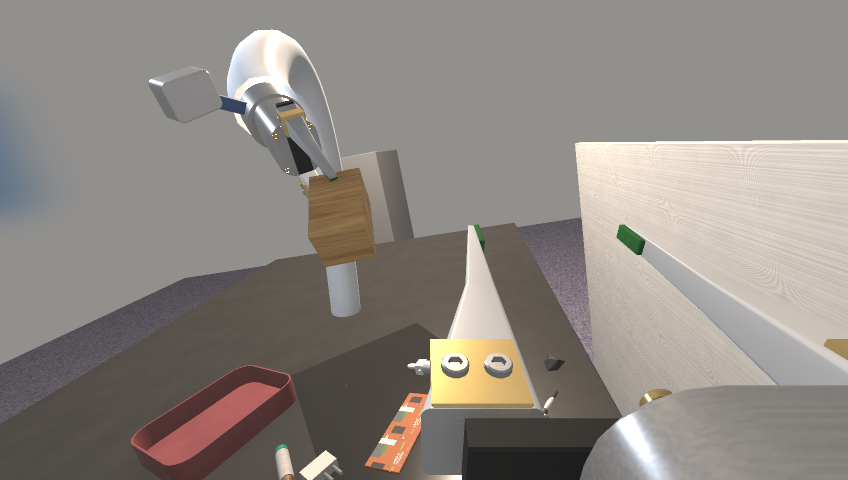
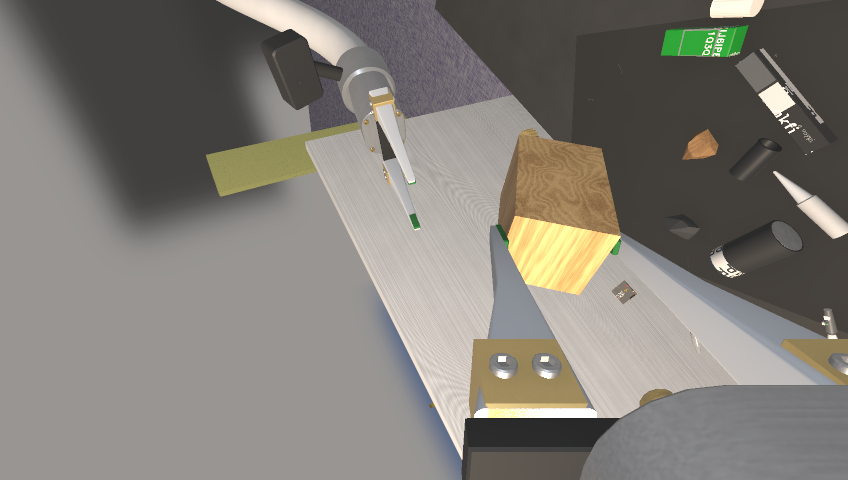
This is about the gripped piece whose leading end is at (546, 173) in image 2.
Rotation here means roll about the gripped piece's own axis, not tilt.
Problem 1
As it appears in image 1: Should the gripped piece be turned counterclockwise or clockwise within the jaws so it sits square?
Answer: Clockwise

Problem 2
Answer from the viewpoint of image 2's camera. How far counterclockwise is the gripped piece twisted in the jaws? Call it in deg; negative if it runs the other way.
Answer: -4.4

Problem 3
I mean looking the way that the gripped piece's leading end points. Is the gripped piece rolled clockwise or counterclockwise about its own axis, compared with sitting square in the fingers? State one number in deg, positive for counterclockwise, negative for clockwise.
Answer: -4.4

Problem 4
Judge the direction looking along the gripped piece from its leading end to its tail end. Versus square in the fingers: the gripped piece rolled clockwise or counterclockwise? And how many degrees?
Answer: Counterclockwise, 4.4 degrees
